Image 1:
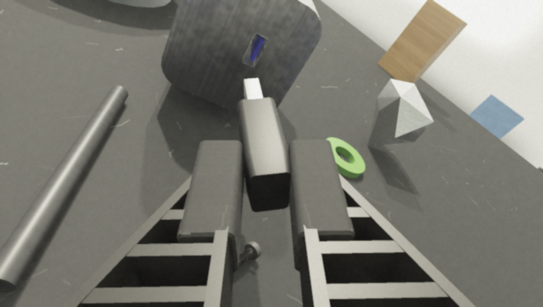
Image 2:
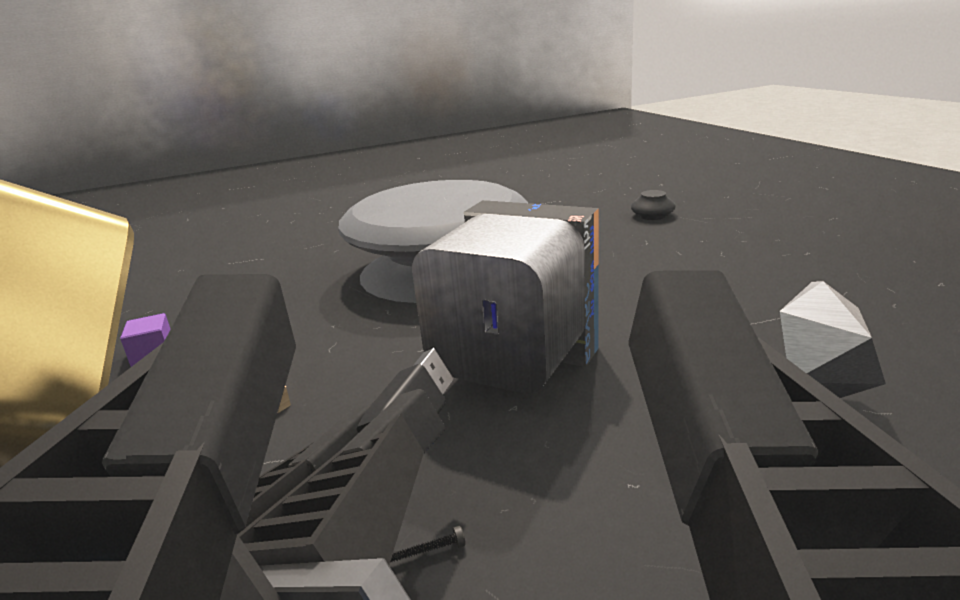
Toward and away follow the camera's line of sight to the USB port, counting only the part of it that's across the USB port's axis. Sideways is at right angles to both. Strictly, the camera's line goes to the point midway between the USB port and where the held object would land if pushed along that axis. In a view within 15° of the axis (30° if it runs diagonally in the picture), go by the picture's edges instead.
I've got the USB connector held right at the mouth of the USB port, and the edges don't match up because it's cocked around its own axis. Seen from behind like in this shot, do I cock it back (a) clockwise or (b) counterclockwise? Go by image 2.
a
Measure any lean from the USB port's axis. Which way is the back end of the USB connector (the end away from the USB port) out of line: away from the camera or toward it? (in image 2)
Toward it
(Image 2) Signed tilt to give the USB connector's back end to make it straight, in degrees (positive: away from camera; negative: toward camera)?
+6°
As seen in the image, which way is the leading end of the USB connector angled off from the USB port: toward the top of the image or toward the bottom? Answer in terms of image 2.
top
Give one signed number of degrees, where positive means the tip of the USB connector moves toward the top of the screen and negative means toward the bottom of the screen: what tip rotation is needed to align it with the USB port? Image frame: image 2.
-6
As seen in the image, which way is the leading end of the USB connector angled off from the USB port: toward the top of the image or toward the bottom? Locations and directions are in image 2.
top
